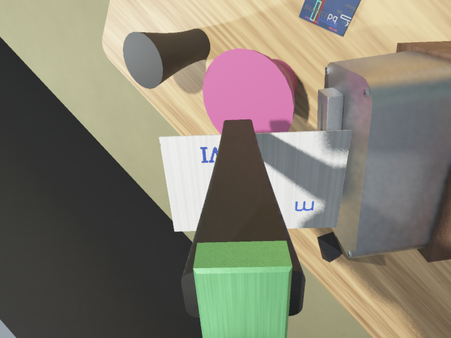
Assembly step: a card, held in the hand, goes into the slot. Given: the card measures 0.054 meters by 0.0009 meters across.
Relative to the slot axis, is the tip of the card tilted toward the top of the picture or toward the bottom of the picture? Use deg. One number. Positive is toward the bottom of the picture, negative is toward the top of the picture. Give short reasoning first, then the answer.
Tip at (343, 182)
50 mm back along its center line: (240, 185)
If it were straight, that would be at (241, 197)
The difference has a component of 11.7 px toward the top of the picture
At about 2.05 px/mm, that's 11.7 / 2.05 = 5.7 mm
Its back end leans asin(5.7 / 50) = 7° that way, so its tip points toward the bottom of the picture
So: 7

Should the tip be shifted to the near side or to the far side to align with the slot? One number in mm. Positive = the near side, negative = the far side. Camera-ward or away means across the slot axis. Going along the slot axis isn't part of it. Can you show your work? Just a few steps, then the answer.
Tip at (343, 182), slot at (320, 149)
Gap along the axis ≈ 2.5 mm
Pushed straight in, it lands at (348, 181)
Its miss has a component of 22.0 px to the near side
Scale that way ≈ 0.64 px/mm
Offset = 22.0 / 0.64 = 34.4 mm
So: -34.4

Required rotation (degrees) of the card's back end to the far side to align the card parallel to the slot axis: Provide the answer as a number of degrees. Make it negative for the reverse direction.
-2

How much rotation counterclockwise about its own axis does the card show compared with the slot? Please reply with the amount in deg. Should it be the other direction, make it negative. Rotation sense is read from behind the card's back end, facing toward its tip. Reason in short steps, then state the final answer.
Across its tip, its midline runs from (336, 224) to (351, 133)
Matched to the slot, that would run from (336, 223) to (352, 133)
So it's rolled about 2° counterclockwise
So: 2
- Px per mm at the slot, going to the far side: 0.5
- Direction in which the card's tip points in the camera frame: [1.00, -0.03, -0.03]
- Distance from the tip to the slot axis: 39.5 mm
